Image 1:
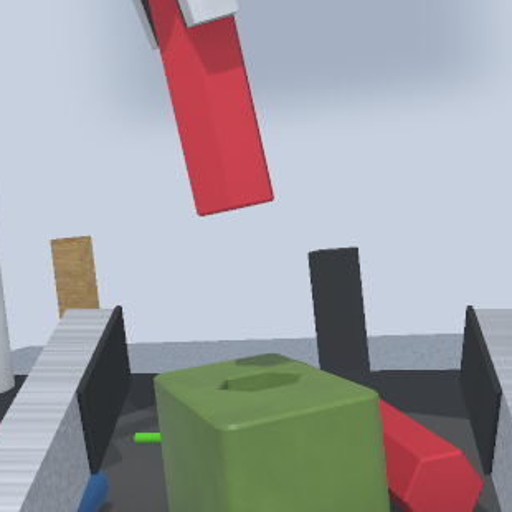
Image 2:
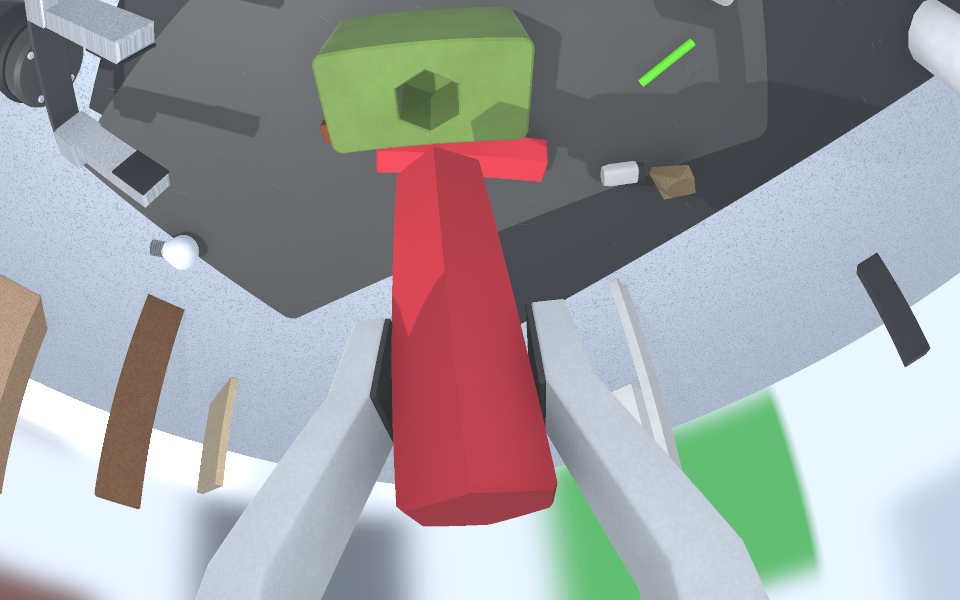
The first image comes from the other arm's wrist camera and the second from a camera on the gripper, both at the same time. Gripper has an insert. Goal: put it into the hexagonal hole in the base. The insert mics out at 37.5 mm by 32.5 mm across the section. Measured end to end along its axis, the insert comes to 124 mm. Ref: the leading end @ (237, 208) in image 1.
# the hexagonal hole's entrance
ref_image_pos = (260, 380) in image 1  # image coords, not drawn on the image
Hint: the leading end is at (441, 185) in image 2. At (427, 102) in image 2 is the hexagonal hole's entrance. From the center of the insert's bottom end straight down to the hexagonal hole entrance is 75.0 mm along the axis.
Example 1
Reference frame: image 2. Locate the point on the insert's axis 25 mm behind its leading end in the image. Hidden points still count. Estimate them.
(445, 222)

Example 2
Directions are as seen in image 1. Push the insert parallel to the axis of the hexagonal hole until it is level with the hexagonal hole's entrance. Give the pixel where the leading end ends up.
(255, 377)

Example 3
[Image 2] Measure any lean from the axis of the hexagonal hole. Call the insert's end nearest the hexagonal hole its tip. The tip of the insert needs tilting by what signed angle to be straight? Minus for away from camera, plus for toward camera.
+6°

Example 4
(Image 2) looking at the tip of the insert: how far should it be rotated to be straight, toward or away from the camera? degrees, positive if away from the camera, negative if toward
-6°

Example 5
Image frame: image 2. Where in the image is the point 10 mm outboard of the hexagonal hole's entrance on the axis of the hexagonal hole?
(427, 110)

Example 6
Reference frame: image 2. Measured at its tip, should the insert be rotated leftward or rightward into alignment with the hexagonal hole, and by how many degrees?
Rightward, 2°

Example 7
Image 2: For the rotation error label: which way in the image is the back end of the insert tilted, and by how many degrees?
Right, 2°

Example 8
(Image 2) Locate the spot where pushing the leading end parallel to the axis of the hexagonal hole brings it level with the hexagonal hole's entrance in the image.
(439, 101)

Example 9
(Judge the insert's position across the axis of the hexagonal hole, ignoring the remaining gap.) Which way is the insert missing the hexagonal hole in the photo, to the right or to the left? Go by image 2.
It's missing it to the right.

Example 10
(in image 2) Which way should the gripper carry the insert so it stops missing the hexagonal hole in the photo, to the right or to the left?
It should carry it to the left.

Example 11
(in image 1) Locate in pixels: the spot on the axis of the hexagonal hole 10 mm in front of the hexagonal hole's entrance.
(257, 357)

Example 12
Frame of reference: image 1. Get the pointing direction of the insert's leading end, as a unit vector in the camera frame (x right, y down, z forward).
[0.21, 0.98, 0.06]

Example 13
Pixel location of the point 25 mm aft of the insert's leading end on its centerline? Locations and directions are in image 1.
(224, 152)

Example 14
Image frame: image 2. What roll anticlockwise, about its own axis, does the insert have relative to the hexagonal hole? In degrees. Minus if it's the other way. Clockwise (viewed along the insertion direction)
6

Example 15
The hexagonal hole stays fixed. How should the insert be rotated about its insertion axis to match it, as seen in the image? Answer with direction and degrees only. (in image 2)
clockwise 6 degrees

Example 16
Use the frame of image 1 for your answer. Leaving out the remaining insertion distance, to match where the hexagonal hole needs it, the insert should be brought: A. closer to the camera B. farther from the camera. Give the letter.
A

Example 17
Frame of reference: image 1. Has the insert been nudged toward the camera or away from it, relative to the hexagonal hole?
Away from it
